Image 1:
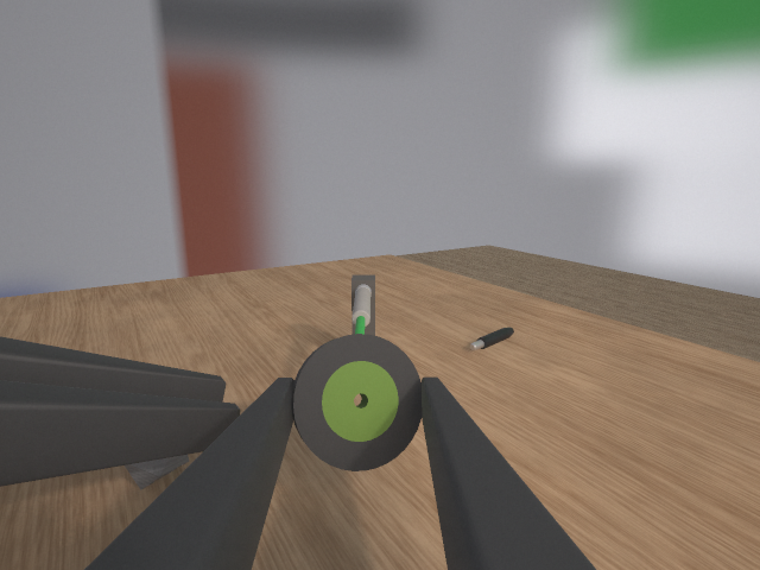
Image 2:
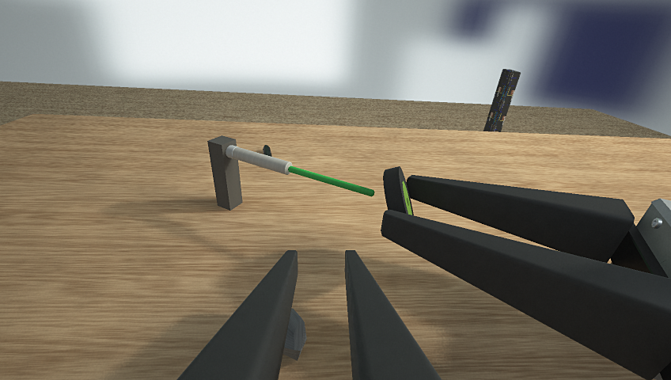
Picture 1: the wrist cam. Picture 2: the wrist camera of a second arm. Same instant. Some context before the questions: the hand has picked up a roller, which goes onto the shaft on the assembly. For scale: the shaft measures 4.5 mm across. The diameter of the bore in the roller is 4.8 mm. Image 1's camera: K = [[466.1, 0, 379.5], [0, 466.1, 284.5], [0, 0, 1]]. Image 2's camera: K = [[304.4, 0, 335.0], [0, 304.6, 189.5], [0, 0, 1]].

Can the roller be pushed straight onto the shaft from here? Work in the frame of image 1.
No. Swing the roller's tail end 13° to the left and 25° further from the camera, pivoting on its leading end. Shift the roller 3.9 mm nearer to the camera. Then push it straight on.

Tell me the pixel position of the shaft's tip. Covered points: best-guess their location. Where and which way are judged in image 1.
(356, 373)

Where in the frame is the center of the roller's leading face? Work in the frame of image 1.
(354, 399)

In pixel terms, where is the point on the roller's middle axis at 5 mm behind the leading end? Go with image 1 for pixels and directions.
(358, 399)

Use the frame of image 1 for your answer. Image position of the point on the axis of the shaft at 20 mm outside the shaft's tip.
(353, 398)

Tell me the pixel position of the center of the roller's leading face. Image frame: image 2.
(392, 205)

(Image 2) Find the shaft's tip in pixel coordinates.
(373, 193)

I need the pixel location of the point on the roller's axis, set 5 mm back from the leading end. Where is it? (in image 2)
(400, 203)

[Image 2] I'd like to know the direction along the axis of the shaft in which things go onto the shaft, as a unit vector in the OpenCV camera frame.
[-0.89, -0.27, 0.37]

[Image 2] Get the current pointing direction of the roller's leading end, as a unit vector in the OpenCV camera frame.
[-0.93, 0.21, 0.31]

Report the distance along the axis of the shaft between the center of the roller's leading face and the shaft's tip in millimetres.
12.9 mm

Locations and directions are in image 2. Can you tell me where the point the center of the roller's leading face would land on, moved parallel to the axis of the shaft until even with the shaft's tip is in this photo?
(372, 199)

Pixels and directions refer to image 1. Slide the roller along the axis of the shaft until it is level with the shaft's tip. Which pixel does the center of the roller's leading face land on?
(356, 382)

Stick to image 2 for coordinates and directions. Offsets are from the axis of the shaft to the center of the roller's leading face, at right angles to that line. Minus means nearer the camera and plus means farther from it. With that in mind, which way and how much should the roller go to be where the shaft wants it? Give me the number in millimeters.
-1.9 mm

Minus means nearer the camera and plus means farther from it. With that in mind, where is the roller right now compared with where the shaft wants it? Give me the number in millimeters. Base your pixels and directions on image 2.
+1.9 mm
